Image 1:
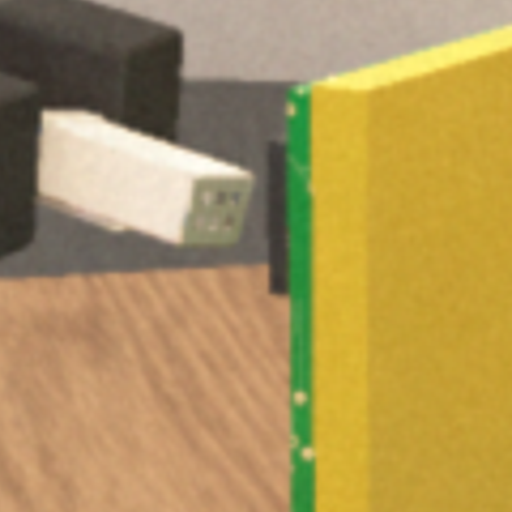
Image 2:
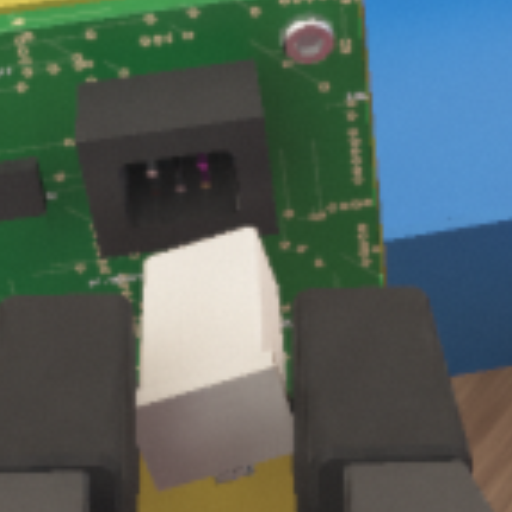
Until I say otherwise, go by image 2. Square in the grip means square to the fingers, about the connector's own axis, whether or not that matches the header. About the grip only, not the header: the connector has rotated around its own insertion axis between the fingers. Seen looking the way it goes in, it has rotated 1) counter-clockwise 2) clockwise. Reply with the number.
1

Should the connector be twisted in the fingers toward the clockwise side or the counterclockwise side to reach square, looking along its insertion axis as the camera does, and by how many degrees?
the clockwise side, 18 degrees

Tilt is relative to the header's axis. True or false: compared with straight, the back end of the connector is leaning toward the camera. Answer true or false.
true

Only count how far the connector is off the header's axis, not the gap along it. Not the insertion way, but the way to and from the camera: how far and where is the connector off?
2 mm too far from the camera

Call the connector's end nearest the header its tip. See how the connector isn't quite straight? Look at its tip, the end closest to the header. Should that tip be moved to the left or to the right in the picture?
Left

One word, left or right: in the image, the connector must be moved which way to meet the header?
left

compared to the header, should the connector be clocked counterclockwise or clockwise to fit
clockwise
